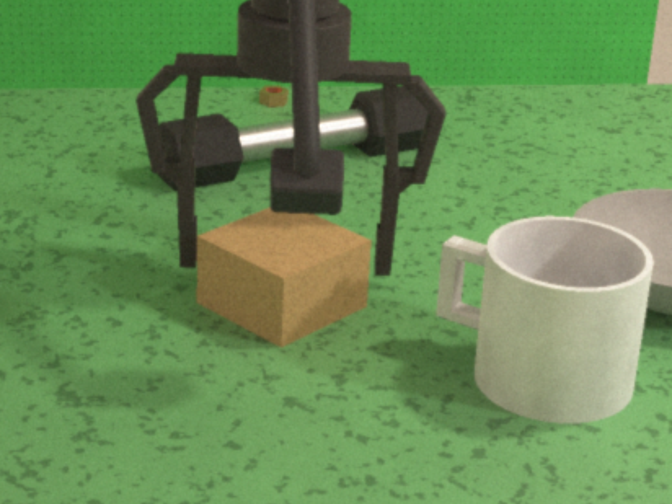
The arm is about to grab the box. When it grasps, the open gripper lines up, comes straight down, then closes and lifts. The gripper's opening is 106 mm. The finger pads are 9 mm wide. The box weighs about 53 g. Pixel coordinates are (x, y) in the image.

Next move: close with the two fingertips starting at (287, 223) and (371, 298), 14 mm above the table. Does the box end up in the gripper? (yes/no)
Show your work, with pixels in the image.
Way in: clear.
The fingers overlap it by 29 mm from their tips.
They meet a corner or a slope.
That's too steep for friction to hold.
Answer: no
